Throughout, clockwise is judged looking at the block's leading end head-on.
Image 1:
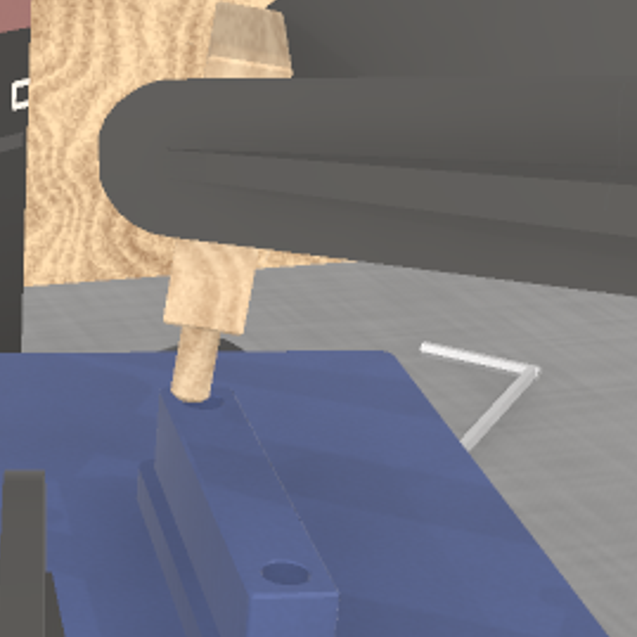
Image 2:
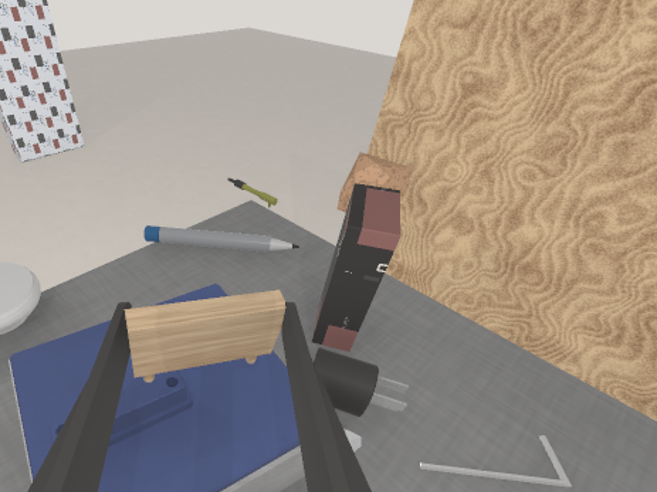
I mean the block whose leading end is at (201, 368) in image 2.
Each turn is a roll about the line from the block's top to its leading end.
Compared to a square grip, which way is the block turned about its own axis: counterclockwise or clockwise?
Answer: Clockwise
